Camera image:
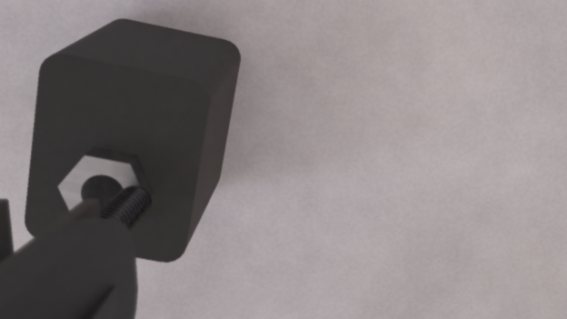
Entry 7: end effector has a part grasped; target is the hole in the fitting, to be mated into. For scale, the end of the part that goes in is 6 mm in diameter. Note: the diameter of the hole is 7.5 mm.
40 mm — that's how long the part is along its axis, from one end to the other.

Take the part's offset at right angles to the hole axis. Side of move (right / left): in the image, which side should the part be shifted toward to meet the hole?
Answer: Left

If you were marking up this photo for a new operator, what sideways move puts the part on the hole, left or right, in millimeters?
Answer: Left, 6 mm

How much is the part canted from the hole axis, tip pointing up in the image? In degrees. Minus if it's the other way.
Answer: -6

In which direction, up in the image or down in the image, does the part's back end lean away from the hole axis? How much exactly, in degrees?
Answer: Up, 6°

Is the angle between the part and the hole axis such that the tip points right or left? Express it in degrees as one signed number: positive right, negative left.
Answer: 3

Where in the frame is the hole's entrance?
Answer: (102, 194)

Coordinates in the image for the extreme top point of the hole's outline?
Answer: (100, 174)

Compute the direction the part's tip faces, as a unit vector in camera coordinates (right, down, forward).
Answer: [0.00, -0.18, 0.98]

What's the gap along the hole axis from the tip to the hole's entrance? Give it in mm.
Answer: 2 mm

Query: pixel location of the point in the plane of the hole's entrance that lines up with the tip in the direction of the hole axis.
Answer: (139, 196)
